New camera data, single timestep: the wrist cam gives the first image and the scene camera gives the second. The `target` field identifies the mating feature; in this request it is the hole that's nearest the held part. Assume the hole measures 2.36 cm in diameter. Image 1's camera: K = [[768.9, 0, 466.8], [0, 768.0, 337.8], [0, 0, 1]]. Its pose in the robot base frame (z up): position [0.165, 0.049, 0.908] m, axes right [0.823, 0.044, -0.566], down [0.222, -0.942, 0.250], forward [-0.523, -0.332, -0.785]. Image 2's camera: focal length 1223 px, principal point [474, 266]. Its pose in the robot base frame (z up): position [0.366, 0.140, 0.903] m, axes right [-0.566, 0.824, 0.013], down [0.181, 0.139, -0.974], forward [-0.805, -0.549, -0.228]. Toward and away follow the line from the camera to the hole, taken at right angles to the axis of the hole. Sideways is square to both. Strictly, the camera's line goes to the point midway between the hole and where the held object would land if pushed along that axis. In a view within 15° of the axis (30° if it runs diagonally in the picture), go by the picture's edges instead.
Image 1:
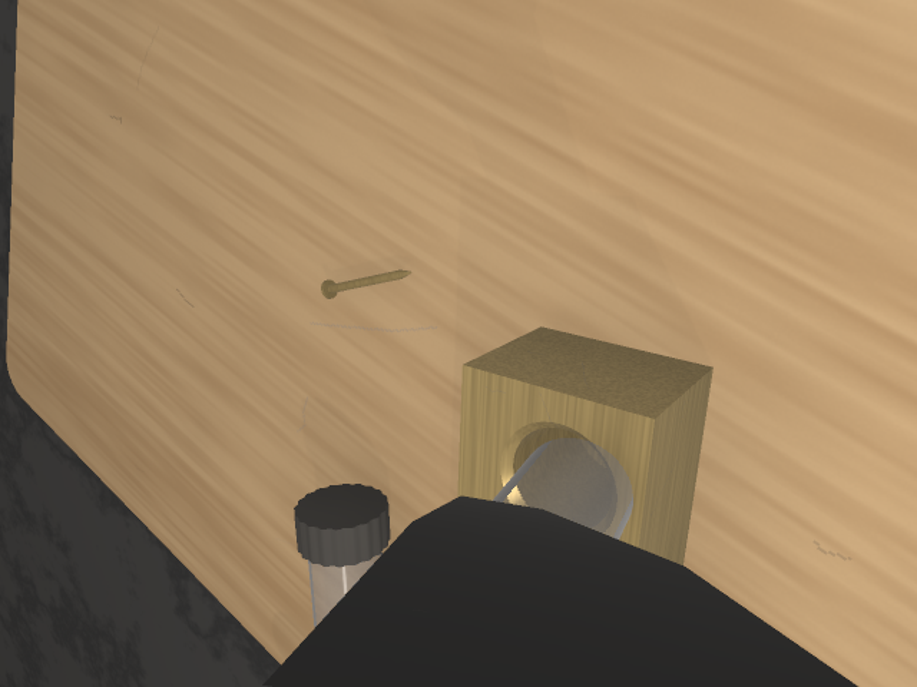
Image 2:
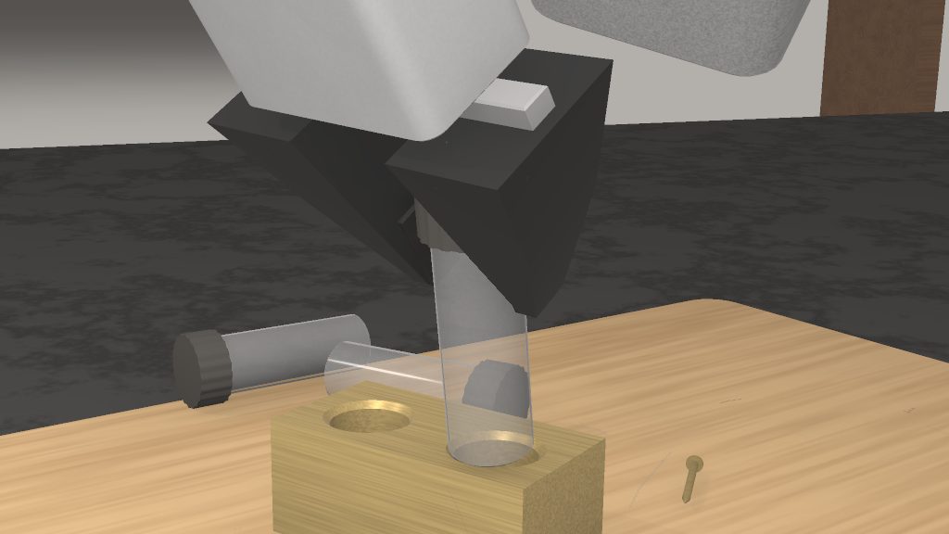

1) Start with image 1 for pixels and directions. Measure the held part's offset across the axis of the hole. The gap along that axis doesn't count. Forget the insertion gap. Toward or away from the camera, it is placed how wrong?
Too much toward the camera
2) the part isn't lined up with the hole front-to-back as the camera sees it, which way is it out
forward, toward the camera
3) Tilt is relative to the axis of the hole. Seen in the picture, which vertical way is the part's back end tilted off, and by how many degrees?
Down, 8°
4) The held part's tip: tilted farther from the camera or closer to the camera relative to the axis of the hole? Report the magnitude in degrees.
7 deg farther
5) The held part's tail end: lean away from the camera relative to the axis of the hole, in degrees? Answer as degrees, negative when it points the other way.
-7
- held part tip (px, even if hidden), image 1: [577, 489]
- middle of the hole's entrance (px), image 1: [556, 483]
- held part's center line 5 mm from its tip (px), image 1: [570, 500]
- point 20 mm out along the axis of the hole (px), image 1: [506, 525]
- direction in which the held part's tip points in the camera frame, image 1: [0.41, -0.26, 0.88]
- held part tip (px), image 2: [491, 446]
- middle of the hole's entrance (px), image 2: [496, 448]
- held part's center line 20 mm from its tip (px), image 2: [486, 380]
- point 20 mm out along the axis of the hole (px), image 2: [497, 379]
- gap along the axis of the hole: 3.2 mm
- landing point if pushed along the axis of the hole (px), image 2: [491, 457]
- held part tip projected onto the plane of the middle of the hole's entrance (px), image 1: [584, 482]
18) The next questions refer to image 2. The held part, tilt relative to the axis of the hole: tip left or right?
right
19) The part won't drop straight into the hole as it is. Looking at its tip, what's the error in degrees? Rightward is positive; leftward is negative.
+5°
